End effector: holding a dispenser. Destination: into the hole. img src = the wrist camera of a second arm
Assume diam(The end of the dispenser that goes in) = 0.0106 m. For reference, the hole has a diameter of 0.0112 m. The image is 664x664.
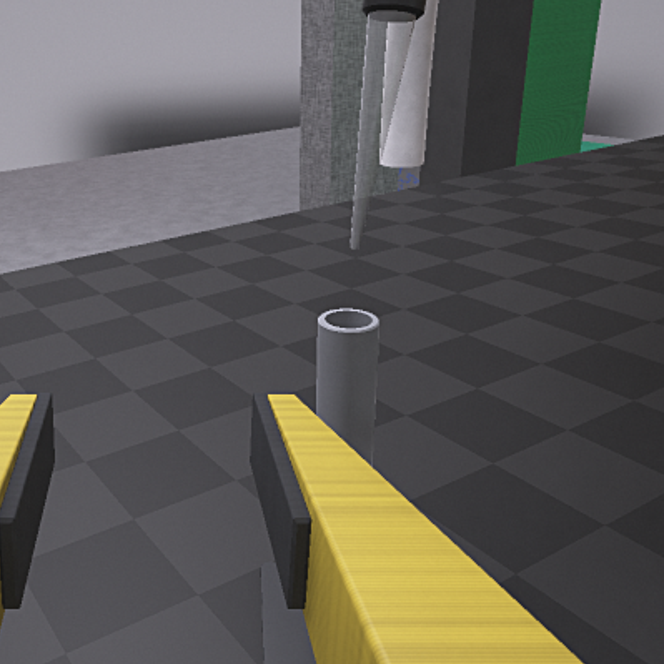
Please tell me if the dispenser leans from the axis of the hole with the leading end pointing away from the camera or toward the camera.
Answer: Toward
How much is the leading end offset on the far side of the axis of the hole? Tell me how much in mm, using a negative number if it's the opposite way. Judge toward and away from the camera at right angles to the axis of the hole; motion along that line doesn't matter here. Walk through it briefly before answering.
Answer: Leading end at (354, 249), hole at (348, 319)
Gap along the axis ≈ 16.5 mm
Pushed straight in, it lands at (352, 313)
Its miss has a component of 6.3 px away from the camera
Scale that way ≈ 1.55 px/mm
Offset = 6.3 / 1.55 = 4.1 mm
=> 4.1
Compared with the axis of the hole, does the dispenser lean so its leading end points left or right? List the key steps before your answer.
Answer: Leading end at (354, 249)
50 mm back along its center line: (389, 31)
If it were straight, that would be at (362, 26)
The difference has a component of 28.0 px right
At about 4.72 px/mm, that's 28.0 / 4.72 = 5.9 mm
Its tail end leans asin(5.9 / 50) = 7° that way, so its leading end points left
=> Left
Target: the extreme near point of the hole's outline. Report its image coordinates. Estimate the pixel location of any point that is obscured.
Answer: (348, 328)
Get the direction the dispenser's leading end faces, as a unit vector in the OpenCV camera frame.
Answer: [-0.12, 0.98, 0.15]
